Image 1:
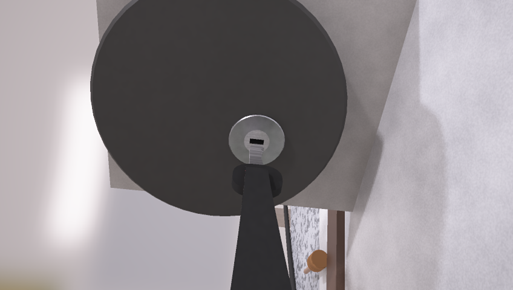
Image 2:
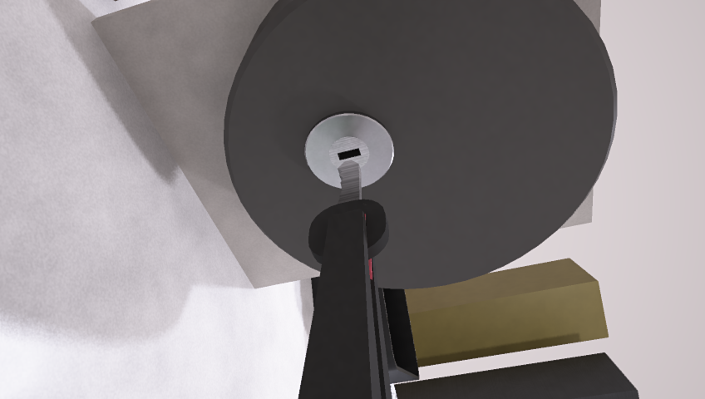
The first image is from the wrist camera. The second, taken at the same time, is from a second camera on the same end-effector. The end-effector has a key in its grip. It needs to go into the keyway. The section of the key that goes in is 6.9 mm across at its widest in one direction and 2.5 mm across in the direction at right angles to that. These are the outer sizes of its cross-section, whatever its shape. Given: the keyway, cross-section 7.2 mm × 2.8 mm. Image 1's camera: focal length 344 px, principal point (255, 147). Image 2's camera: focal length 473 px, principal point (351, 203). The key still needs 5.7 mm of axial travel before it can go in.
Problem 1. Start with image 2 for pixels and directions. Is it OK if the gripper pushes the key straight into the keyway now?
Yes. It's lined up and straight, so slide it straight in.
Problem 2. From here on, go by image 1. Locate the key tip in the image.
(256, 146)
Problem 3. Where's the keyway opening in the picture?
(256, 141)
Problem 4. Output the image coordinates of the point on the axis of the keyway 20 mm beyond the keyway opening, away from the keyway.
(256, 160)
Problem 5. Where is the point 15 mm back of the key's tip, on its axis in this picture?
(256, 161)
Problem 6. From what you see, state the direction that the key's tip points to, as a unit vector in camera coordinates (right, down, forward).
[0.00, -0.44, 0.90]
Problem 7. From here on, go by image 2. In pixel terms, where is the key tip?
(349, 164)
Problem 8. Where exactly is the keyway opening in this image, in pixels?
(349, 154)
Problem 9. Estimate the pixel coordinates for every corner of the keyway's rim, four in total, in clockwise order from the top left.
(337, 153), (358, 147), (361, 155), (339, 160)
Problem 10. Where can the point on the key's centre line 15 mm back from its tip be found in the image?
(348, 193)
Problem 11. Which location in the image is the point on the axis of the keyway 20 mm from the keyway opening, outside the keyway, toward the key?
(348, 192)
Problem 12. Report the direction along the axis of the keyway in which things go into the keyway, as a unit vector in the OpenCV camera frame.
[0.00, -0.62, 0.78]
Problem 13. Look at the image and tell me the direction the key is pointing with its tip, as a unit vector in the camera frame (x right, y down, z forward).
[0.00, -0.62, 0.78]
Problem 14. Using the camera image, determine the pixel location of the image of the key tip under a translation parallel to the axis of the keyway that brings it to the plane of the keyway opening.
(349, 154)
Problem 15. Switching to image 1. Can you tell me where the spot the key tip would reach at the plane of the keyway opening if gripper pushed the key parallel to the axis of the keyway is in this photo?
(256, 141)
